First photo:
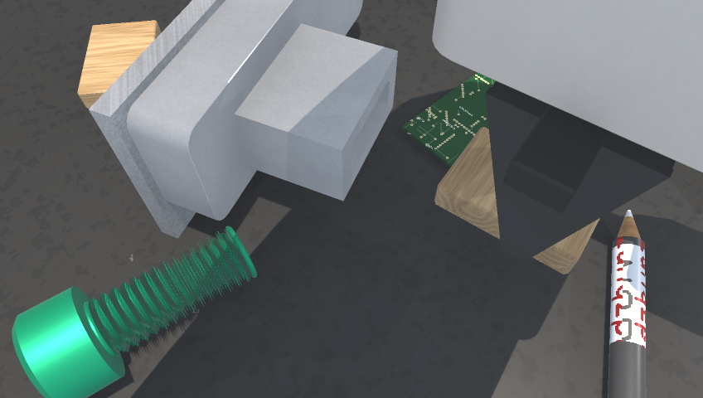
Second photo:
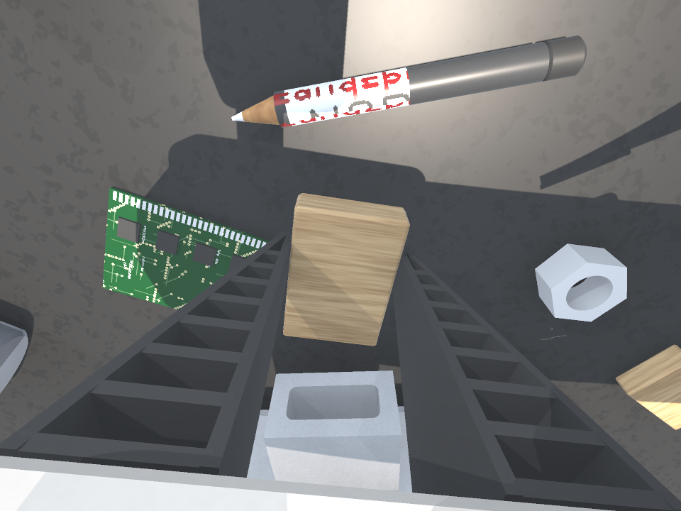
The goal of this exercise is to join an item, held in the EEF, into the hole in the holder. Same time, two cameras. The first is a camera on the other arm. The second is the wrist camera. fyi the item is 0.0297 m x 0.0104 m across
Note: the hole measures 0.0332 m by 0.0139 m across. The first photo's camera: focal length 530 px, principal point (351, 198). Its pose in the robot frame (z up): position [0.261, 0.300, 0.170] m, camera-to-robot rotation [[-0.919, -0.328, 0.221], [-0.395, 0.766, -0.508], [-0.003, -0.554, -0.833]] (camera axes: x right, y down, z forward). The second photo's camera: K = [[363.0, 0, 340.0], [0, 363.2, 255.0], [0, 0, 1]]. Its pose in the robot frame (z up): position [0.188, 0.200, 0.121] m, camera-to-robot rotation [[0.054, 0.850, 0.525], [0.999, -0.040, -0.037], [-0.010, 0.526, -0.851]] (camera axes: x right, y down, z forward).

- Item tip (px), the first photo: (457, 163)
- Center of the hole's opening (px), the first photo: (370, 125)
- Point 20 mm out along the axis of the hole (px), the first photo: (428, 144)
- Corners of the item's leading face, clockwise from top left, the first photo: (480, 127), (475, 144), (434, 200), (437, 184)
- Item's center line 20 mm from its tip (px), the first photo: (514, 192)
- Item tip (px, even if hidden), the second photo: (330, 331)
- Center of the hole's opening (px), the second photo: (333, 401)
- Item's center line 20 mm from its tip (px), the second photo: (339, 282)
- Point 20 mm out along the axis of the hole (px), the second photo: (329, 363)
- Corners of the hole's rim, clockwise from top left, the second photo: (290, 386), (377, 384), (380, 417), (285, 420)
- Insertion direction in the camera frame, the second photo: [0.05, 0.85, 0.52]
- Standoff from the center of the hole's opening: 30.8 mm
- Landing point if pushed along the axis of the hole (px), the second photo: (335, 392)
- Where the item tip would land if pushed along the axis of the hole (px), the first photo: (369, 134)
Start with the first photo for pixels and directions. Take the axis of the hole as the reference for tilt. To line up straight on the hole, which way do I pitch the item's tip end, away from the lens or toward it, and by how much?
Toward the lens, 7.6°
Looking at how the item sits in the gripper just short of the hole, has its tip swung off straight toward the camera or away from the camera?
Its tip has swung 7.6° away from the camera.
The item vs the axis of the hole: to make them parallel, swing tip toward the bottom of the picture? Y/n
Yes
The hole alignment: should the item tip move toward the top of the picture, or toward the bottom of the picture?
Up
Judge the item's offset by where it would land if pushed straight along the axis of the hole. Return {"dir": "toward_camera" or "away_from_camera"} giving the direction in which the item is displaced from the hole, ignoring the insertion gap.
{"dir": "away_from_camera"}
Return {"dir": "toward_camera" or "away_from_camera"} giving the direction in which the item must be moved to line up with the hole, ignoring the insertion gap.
{"dir": "toward_camera"}
